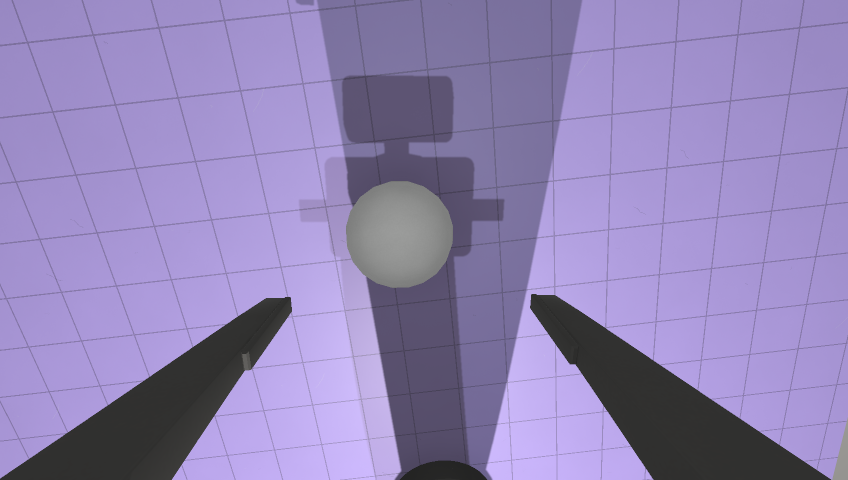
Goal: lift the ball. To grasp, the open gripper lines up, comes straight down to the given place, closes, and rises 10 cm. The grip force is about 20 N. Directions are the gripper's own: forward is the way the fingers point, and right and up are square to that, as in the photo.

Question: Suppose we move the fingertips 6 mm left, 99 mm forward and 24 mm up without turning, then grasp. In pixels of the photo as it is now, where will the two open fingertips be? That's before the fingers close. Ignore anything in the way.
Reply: [331, 189] and [468, 189]

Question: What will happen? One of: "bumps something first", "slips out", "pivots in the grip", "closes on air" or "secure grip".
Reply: slips out

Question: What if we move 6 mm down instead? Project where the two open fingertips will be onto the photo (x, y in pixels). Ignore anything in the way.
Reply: [293, 320] and [528, 317]

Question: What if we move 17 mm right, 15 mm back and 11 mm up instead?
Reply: [333, 289] and [609, 286]

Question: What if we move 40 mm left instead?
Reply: [166, 305] and [410, 302]

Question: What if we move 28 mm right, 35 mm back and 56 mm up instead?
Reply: [354, 113] and [749, 116]
